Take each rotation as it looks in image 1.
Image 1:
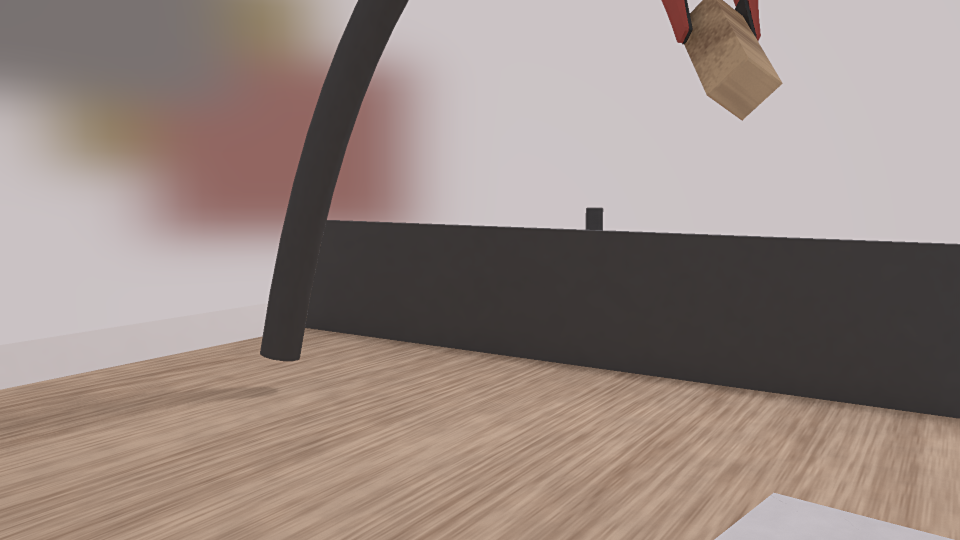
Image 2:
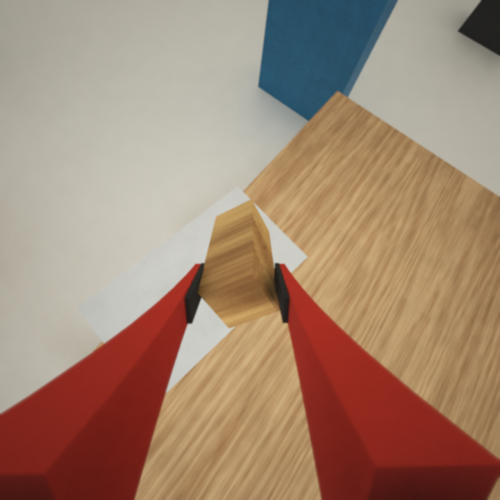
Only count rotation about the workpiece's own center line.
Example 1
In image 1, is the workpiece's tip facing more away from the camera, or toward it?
toward
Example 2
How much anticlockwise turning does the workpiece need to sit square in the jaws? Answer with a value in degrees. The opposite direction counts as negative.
28
